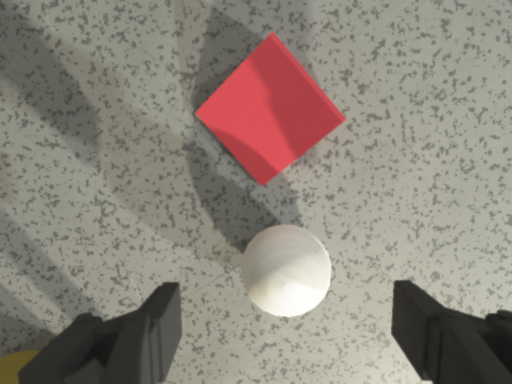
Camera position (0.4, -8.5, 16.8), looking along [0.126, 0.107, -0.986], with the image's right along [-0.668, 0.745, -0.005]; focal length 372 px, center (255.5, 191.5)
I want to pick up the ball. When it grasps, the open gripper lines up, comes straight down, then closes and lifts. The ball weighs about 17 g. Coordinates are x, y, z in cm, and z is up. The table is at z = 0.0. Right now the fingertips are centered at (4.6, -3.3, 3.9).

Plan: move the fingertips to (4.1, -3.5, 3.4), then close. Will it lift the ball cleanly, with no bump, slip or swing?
No.

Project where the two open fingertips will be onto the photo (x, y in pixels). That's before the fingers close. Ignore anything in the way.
(189, 289) and (392, 288)

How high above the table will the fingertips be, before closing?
3.4 cm

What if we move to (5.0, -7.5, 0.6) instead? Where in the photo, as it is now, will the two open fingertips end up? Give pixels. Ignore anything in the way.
(120, 221) and (293, 219)
